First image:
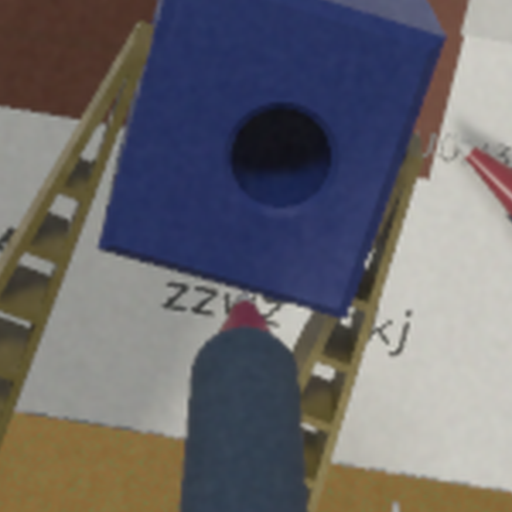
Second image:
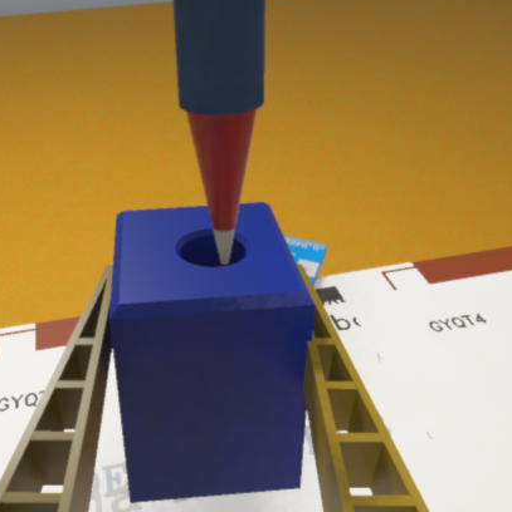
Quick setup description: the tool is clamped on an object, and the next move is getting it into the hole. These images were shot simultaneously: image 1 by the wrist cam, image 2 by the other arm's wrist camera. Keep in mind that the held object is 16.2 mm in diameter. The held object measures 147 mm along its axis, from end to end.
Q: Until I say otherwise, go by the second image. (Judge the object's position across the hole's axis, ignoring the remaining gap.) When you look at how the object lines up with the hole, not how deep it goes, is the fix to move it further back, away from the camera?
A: Yes

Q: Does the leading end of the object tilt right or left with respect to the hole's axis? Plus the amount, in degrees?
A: 1 deg right
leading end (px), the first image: (245, 296)
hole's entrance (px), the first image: (281, 160)
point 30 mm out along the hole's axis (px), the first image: (286, 217)
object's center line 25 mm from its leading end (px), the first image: (244, 351)
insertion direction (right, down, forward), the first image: [0.01, -0.51, 0.86]
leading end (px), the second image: (224, 262)
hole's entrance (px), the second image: (213, 246)
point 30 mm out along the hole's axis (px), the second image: (211, 135)
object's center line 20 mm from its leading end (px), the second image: (222, 177)
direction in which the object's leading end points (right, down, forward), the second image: [0.05, 0.90, 0.44]
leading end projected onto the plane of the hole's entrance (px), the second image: (224, 294)
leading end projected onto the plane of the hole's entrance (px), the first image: (244, 278)

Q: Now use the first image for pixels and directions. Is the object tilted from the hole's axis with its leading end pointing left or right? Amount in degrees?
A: 1 deg right
